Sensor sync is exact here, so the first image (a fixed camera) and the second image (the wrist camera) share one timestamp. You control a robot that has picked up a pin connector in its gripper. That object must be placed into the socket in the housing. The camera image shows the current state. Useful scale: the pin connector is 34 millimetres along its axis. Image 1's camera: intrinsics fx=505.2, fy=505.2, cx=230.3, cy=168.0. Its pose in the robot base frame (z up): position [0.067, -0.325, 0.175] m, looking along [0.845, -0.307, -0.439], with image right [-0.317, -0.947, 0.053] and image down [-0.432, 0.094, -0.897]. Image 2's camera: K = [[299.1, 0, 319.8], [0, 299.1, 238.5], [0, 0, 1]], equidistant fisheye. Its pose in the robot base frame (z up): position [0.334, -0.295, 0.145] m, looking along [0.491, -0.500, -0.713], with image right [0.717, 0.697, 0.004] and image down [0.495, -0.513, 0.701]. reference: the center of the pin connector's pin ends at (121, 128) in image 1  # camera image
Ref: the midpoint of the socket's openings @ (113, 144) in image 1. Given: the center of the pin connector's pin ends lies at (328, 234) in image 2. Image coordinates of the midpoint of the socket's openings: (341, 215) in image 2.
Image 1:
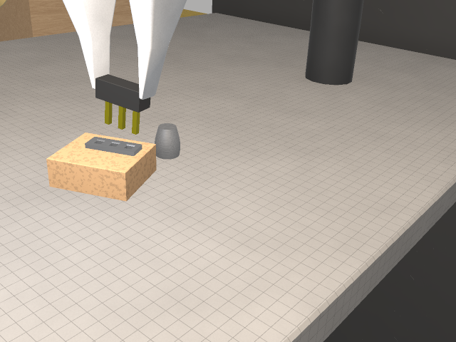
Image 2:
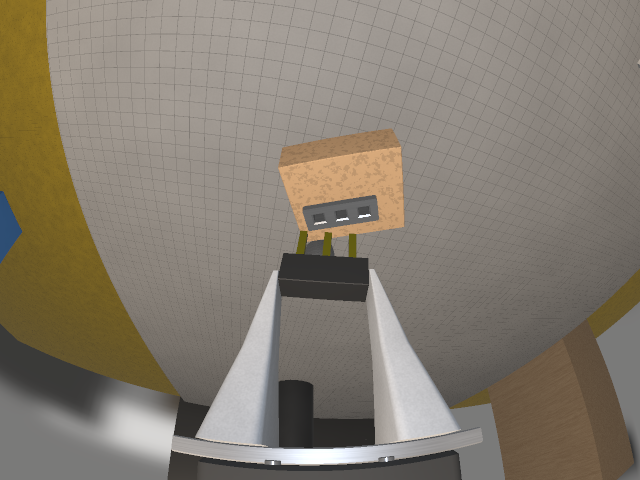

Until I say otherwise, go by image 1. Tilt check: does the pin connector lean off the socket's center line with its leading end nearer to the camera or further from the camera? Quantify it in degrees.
3 degrees further
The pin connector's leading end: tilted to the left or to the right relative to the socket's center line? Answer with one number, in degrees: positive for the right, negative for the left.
-4
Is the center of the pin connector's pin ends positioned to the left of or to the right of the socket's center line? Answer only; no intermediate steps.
right
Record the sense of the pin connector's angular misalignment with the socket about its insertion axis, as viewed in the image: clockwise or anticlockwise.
clockwise
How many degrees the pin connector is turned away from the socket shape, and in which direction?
12° clockwise
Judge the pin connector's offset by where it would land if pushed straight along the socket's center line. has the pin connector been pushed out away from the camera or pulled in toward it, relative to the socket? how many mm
pulled in toward the camera, 4 mm
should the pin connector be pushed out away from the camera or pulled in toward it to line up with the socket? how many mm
pushed out away from the camera, 4 mm
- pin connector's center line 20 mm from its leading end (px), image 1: (122, 101)
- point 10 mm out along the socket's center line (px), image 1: (112, 131)
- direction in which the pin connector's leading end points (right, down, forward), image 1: [-0.13, 0.87, 0.47]
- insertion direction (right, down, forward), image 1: [-0.05, 0.90, 0.44]
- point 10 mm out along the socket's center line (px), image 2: (342, 228)
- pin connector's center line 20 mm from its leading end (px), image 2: (325, 265)
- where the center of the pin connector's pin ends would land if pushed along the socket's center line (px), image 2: (327, 216)
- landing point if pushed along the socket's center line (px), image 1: (122, 145)
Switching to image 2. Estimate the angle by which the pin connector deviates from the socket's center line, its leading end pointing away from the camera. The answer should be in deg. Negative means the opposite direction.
0
